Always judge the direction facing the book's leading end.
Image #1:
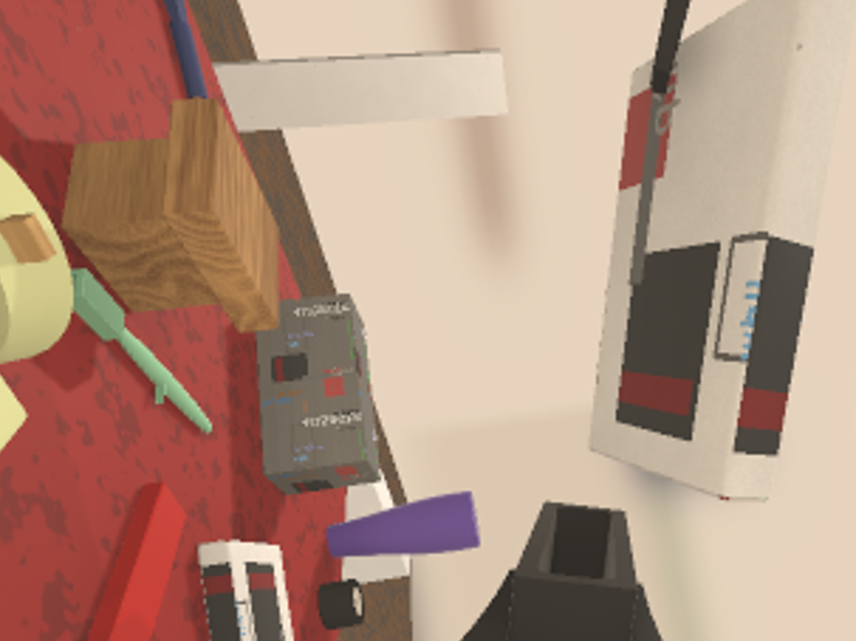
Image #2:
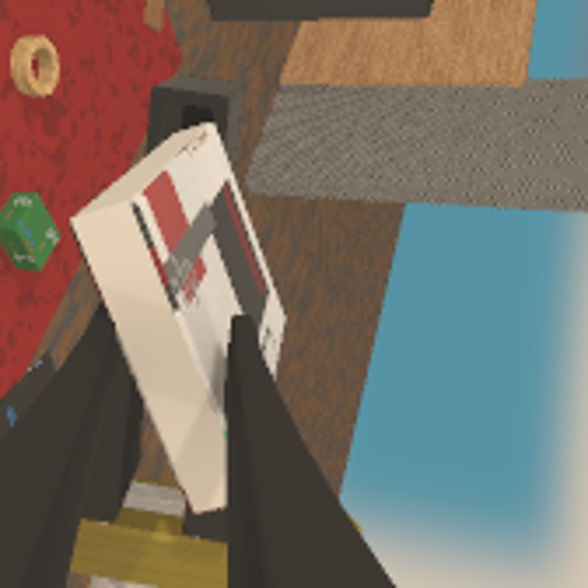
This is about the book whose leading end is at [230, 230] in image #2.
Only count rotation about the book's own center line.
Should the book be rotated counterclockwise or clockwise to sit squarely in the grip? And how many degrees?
Counterclockwise, 27°
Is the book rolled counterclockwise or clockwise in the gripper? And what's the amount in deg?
Clockwise, 27°
